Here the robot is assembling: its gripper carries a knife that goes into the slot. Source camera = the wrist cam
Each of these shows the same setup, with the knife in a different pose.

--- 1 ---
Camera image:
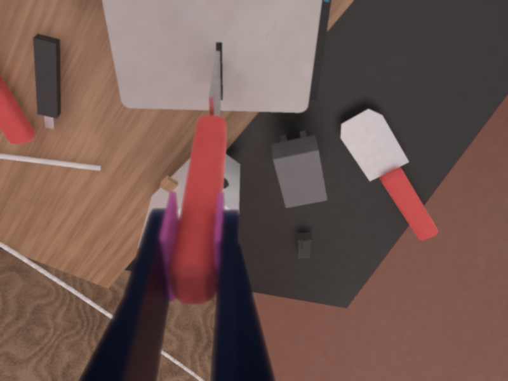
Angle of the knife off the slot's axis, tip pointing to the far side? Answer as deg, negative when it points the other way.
0

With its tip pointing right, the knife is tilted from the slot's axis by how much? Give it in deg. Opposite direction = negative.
0

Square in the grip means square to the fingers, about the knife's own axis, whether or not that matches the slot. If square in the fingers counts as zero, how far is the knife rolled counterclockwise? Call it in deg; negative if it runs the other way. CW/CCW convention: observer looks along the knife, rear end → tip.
0

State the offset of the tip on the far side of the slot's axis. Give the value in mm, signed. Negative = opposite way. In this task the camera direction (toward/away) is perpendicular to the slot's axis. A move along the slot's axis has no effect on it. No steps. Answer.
0.0

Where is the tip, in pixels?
[219, 72]

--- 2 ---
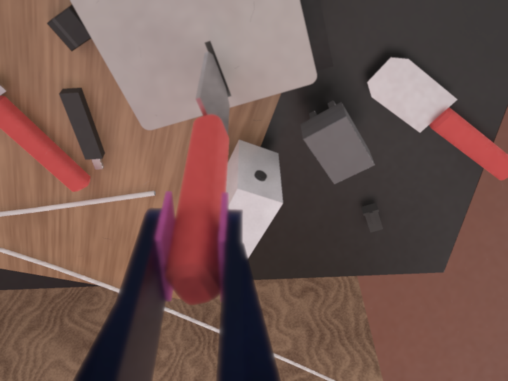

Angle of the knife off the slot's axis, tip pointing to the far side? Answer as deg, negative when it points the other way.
0

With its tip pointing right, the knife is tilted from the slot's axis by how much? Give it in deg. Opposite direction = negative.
0

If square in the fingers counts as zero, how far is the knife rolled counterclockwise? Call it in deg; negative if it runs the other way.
19

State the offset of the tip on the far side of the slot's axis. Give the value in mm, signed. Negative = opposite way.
0.3

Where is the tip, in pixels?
[218, 72]
